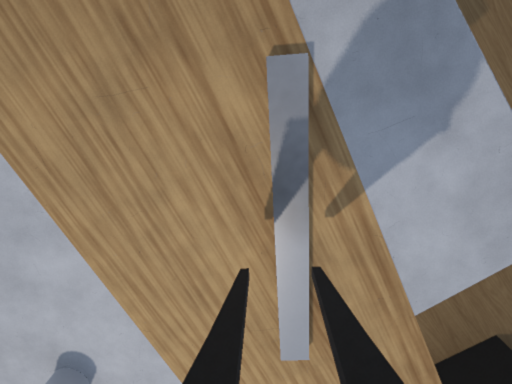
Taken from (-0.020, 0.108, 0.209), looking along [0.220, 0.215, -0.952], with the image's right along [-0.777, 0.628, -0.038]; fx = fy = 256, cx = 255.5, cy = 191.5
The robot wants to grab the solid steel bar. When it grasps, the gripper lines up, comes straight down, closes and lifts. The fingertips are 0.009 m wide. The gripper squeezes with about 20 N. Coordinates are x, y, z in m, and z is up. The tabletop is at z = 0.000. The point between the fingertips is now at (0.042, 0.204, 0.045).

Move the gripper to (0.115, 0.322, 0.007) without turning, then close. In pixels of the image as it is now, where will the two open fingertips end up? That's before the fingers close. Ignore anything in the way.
(269, 362) and (314, 362)

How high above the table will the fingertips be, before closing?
0.007 m

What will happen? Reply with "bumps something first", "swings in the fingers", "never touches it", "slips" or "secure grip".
never touches it

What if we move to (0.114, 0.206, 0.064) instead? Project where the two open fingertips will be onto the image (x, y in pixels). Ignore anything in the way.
(174, 339) and (236, 338)

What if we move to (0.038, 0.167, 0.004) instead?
(229, 212) and (282, 210)

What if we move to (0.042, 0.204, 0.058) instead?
(248, 283) and (314, 281)

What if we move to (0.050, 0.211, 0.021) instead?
(249, 265) and (303, 263)

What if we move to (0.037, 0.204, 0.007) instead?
(256, 242) and (308, 240)

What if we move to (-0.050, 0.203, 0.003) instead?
(338, 182) and (395, 179)

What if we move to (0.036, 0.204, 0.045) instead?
(256, 267) and (319, 265)
